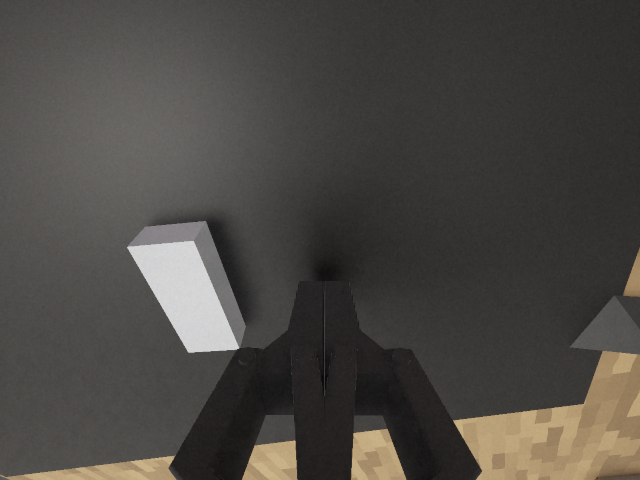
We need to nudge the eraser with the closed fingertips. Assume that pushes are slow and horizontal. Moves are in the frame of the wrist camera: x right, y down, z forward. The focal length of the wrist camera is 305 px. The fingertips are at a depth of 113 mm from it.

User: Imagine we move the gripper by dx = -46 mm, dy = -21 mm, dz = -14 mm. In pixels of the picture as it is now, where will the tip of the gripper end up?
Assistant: (182, 248)

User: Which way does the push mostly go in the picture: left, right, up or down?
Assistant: left

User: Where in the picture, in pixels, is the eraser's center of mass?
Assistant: (196, 293)

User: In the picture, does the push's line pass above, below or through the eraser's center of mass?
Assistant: Above it

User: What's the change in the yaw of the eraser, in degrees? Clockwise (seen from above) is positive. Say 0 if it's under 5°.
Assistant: -32

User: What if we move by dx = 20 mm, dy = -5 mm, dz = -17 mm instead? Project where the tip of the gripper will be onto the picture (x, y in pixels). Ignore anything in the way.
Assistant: (386, 298)
